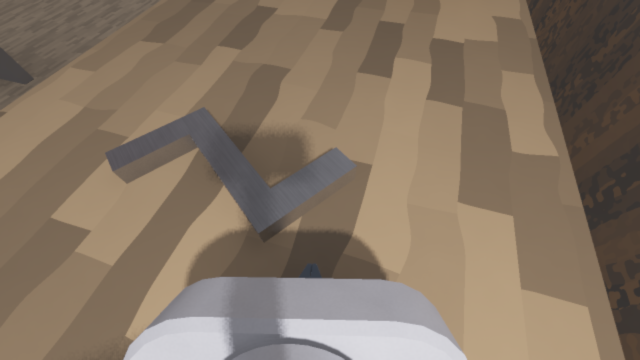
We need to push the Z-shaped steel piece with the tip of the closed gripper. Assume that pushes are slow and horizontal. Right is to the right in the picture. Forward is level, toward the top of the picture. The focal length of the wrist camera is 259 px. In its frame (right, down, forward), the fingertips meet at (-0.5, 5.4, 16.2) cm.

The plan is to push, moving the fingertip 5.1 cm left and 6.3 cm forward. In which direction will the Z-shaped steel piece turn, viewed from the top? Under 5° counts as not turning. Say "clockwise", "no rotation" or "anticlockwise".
no rotation

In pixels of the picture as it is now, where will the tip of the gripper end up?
(247, 182)

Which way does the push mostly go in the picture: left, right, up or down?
up

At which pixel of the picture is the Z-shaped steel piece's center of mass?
(230, 165)

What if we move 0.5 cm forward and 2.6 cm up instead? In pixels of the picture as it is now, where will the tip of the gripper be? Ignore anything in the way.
(310, 243)

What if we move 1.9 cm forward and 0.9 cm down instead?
(313, 241)

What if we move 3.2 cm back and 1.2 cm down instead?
(312, 326)

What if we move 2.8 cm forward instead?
(313, 224)

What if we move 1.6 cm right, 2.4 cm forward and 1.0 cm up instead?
(336, 223)
